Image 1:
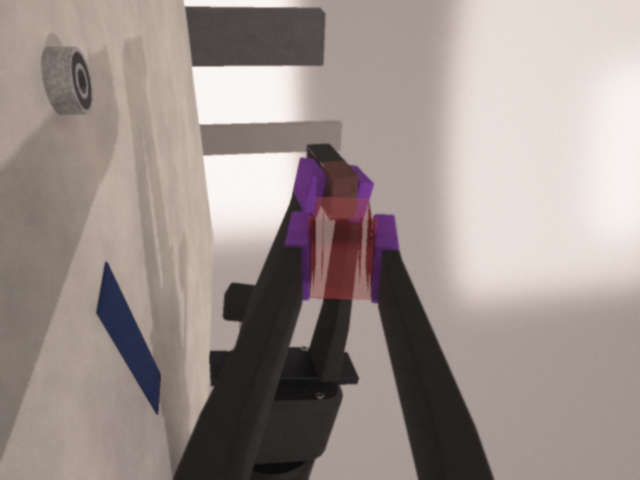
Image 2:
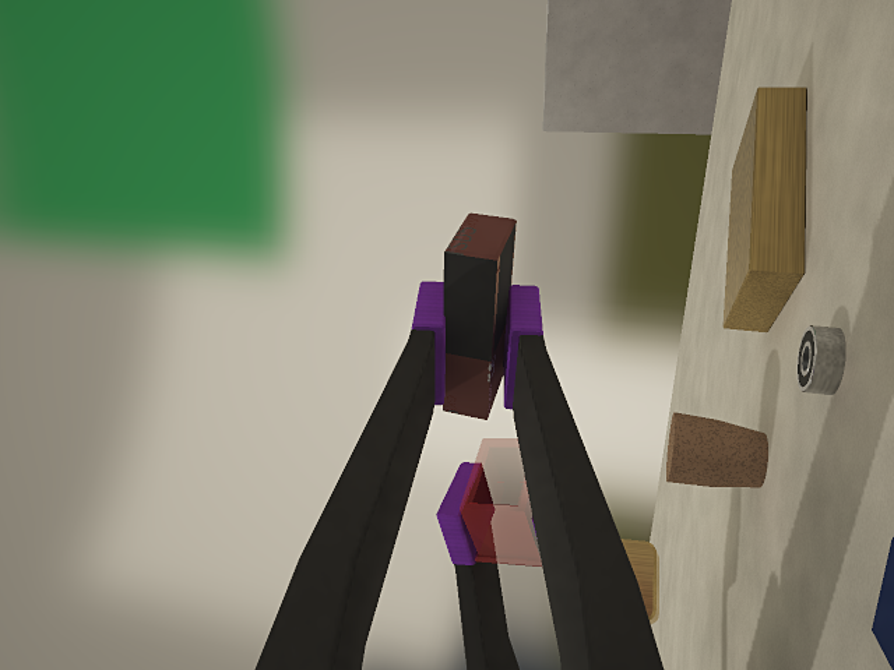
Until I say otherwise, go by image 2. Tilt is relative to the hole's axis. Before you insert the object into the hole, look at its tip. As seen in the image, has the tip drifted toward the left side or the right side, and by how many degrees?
The left side, 16 degrees
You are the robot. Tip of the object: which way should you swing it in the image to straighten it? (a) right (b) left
a
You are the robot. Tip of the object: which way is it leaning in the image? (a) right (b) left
b
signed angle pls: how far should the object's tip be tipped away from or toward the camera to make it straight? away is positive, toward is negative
-5°
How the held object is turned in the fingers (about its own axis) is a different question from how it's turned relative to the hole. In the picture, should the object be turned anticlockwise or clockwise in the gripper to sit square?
anticlockwise
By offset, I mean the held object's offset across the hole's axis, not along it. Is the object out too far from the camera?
Yes
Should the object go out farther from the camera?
No
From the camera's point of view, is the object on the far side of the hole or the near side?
The far side
